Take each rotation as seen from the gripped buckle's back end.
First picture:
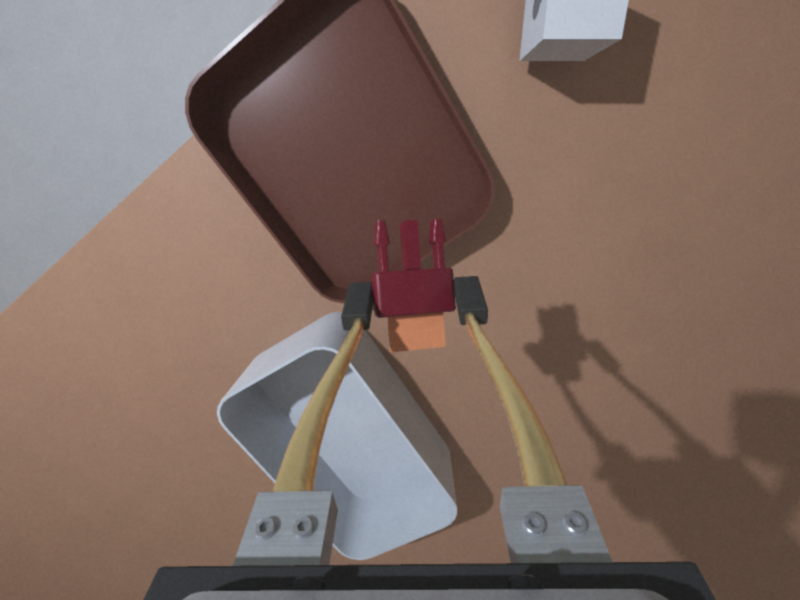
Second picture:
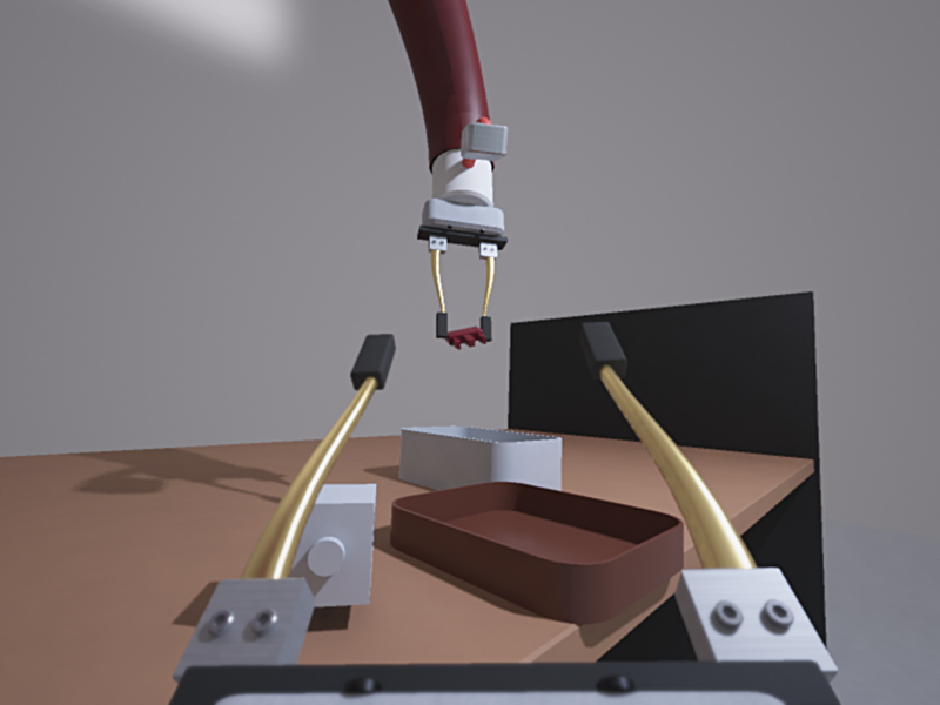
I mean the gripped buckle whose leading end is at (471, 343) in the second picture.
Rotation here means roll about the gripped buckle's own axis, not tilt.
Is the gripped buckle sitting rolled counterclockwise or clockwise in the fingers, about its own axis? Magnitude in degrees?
clockwise, 16 degrees
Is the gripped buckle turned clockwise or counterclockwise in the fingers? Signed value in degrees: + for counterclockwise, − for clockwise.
-16
